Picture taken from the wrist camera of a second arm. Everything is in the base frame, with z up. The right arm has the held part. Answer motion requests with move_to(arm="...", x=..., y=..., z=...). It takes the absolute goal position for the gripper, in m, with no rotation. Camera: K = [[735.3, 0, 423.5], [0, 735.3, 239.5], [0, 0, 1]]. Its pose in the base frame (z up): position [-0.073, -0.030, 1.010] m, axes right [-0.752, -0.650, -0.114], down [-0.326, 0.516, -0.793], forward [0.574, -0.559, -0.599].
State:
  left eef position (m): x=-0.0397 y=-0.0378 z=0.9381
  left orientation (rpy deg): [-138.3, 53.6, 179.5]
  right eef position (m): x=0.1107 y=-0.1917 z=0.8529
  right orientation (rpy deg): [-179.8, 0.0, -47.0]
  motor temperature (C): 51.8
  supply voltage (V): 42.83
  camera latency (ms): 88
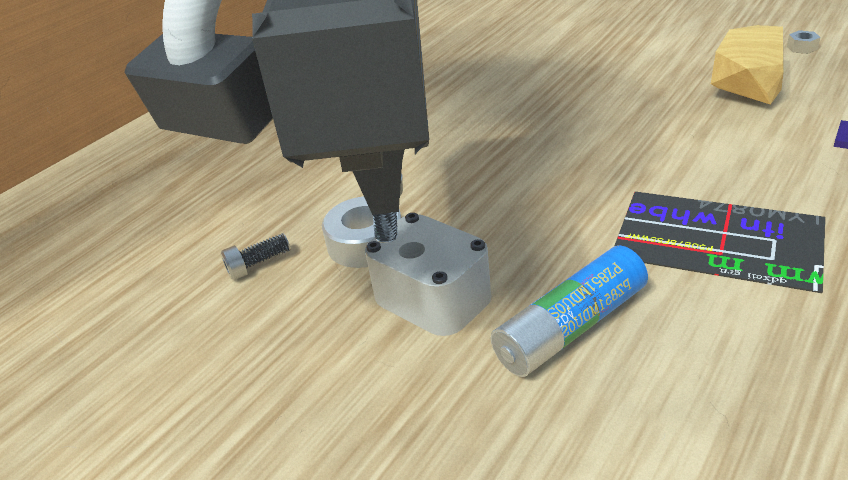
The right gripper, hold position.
move_to(arm="right", x=0.1107, y=-0.1917, z=0.8529)

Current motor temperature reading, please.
51.8 C

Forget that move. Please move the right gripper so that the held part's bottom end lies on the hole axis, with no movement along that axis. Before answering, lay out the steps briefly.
Now at x=0.1107 y=-0.1917 z=0.8529
Move by x=-0.0073 y=-0.0063 z=0.0000
x: 0.1107 - 0.0073 = 0.1034
y: -0.1917 - 0.0063 = -0.1980
z: 0.8529 + 0.0000 = 0.8529
Final answer: move_to(arm="right", x=0.1034, y=-0.1980, z=0.8529)
